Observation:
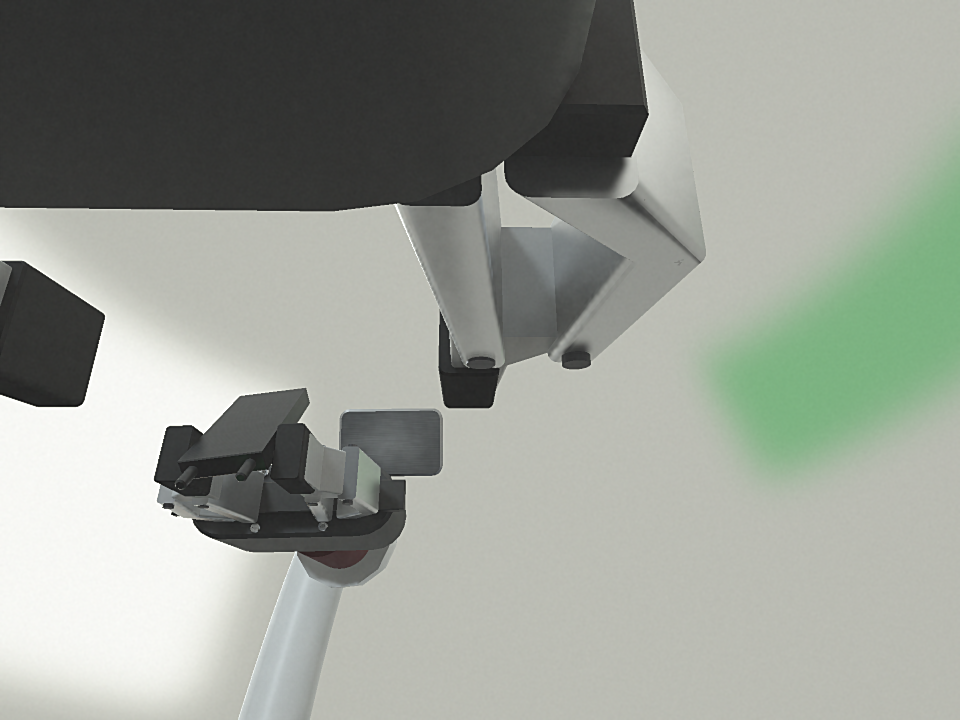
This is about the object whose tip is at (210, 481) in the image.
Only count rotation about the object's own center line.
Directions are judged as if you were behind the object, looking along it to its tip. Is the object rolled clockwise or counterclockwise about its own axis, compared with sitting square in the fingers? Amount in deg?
7 degrees clockwise
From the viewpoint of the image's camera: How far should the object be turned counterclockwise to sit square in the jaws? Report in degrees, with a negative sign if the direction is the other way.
-7
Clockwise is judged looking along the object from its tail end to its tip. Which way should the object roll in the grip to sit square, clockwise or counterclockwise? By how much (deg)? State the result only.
7 degrees counterclockwise
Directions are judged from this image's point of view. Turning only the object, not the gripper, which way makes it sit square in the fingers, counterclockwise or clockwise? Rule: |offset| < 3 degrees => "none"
Clockwise
